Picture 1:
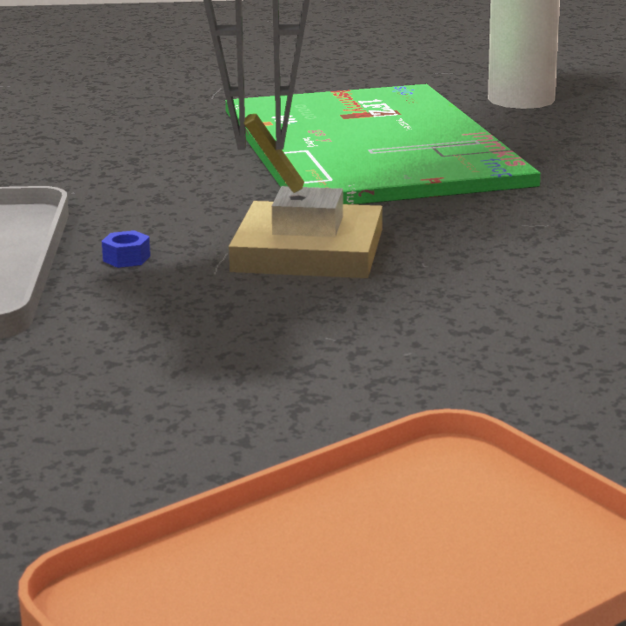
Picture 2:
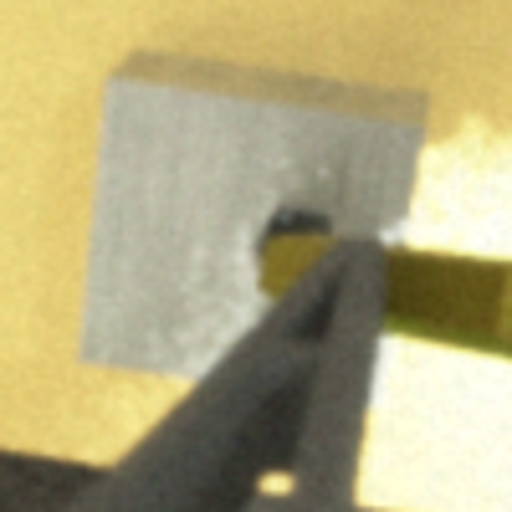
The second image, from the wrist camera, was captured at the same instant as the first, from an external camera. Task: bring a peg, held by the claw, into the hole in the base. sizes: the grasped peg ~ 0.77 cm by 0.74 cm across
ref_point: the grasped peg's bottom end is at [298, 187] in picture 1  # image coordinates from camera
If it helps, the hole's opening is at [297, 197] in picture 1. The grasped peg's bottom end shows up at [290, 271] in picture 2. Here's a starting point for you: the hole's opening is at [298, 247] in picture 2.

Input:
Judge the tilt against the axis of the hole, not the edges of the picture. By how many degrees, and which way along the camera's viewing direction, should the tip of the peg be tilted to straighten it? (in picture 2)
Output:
23° toward the camera

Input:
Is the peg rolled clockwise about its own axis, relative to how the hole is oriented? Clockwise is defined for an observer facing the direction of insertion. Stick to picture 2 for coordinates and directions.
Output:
No

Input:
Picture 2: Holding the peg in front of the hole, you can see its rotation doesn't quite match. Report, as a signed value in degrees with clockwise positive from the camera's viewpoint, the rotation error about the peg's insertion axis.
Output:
-8 degrees

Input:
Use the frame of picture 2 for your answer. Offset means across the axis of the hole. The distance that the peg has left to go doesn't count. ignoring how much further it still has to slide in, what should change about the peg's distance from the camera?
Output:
make it closer

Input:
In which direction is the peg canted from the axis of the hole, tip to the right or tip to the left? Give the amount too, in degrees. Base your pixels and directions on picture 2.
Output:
24° left
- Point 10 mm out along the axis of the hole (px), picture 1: [297, 176]
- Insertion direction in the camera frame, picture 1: [0.01, 0.92, 0.40]
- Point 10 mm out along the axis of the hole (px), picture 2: [287, 282]
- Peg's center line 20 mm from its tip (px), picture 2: [391, 288]
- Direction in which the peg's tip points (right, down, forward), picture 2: [-0.46, -0.06, 0.88]
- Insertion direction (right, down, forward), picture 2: [0.04, -0.31, 0.95]
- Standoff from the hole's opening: 4.2 mm
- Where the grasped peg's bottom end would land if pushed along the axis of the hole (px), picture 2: [295, 257]
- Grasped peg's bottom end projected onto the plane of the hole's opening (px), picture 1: [298, 196]

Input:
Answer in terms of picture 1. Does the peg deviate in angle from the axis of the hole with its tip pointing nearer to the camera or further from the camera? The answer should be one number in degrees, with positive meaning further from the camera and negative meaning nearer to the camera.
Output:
14

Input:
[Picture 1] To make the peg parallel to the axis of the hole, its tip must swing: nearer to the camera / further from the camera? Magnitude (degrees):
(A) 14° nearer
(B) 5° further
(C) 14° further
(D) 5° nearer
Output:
A
